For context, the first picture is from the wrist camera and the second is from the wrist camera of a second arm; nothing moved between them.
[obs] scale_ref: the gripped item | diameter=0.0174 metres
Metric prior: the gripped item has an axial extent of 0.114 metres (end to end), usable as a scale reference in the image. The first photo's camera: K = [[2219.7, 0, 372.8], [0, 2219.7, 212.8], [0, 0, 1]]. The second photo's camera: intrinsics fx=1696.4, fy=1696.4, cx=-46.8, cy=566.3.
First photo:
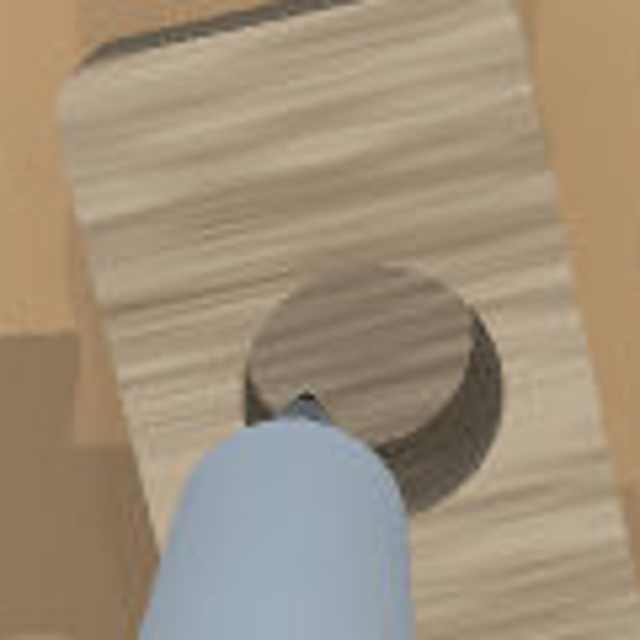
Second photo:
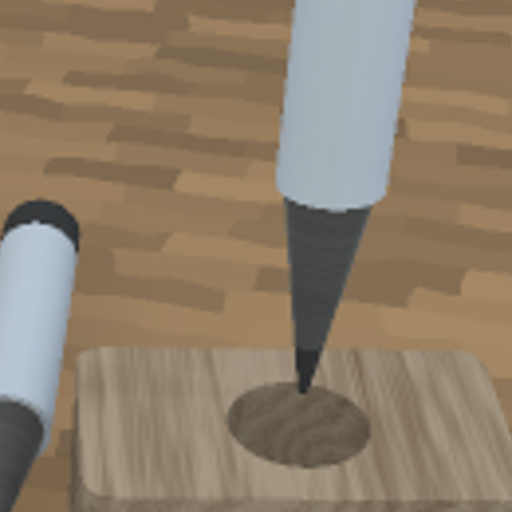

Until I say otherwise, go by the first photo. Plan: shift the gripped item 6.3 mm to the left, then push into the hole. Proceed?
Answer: Not yet. That move goes the wrong way. Tilt the gripped item's rear end 3 degrees to the right, pivoting on its leading end. Shift the gripped item 6.3 mm to the right. Then guide it straight in.
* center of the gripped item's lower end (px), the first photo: (306, 402)
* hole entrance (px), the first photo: (373, 394)
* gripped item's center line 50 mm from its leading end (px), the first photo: (285, 583)
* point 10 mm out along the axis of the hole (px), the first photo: (379, 420)
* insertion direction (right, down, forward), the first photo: [-0.06, -0.14, 0.99]
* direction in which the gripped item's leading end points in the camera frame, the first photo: [0.00, -0.17, 0.99]
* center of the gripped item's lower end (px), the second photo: (303, 391)
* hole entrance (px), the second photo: (298, 423)
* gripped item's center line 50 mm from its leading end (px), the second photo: (339, 117)
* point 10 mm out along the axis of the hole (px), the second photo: (305, 376)
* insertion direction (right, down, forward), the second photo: [0.01, 0.75, 0.67]
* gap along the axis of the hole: 2.5 mm
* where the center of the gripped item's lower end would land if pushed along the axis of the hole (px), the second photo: (301, 402)
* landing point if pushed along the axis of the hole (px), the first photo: (305, 396)
